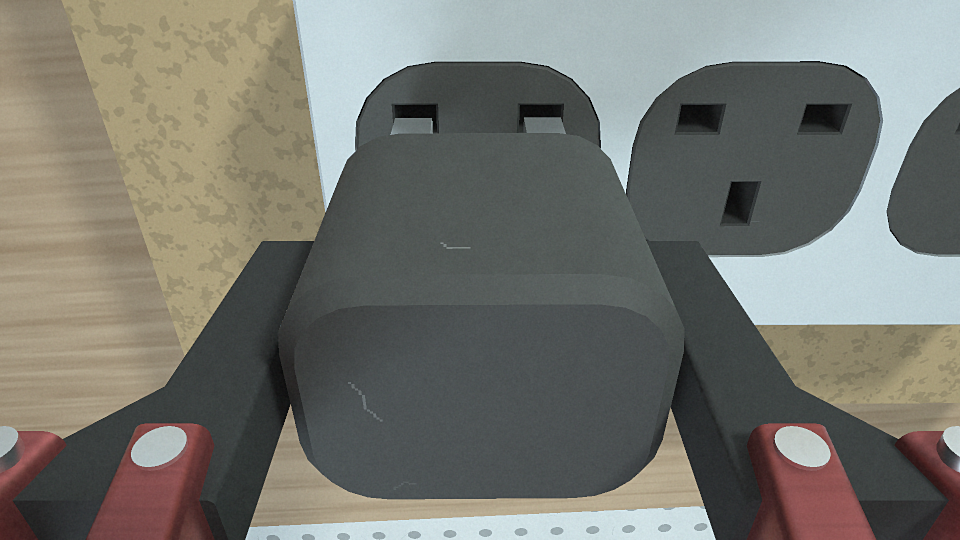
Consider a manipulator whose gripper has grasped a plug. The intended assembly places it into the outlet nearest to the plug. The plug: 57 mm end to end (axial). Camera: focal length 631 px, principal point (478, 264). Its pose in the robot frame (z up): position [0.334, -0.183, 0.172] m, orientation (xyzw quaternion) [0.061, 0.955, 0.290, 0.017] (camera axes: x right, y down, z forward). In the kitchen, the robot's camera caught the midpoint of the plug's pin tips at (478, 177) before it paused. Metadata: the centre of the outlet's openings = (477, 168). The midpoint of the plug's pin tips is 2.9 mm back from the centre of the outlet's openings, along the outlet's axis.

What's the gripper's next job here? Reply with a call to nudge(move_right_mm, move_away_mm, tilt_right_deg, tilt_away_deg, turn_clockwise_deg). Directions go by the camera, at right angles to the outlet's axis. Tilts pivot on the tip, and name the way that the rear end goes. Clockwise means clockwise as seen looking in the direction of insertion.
nudge(0.0, -0.3, 0, 0, 0)

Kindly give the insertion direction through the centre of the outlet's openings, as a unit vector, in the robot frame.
[0.00, 0.00, -1.00]

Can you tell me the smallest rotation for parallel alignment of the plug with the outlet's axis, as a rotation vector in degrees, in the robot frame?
[0, 0, 0]
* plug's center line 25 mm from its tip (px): (479, 251)
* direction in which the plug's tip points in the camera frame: [-0.01, -0.56, 0.83]
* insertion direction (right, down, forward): [0.00, -0.56, 0.83]
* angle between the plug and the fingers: 0 degrees
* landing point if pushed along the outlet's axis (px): (478, 170)
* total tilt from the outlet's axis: 0 degrees
